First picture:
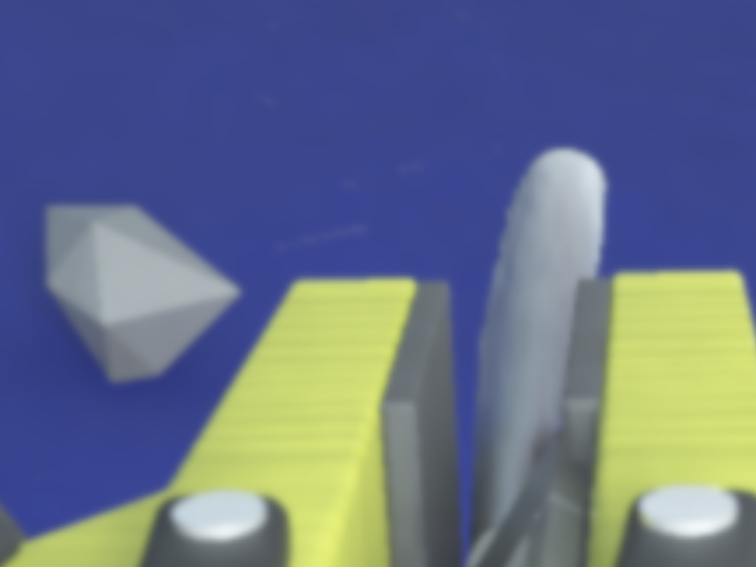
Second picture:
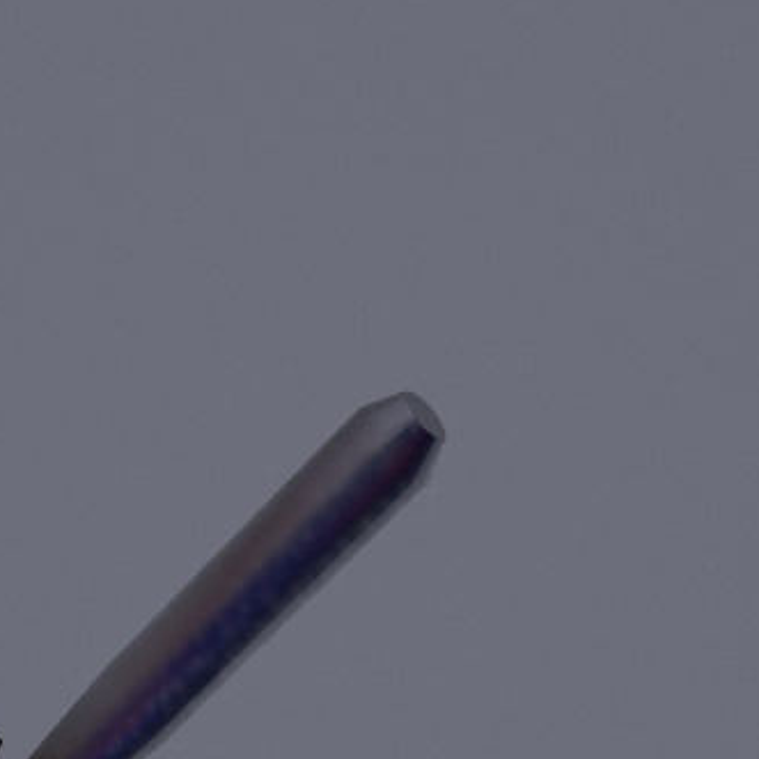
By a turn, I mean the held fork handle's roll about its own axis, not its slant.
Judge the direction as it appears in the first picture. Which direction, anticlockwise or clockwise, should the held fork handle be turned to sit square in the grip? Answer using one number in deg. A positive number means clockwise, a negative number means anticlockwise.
-31
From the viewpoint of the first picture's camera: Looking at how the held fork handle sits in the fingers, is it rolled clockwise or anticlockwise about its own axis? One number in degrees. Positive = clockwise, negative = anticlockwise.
+31
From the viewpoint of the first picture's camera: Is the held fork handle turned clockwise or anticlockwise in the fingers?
clockwise
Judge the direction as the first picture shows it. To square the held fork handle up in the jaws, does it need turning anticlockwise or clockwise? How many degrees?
31 degrees anticlockwise
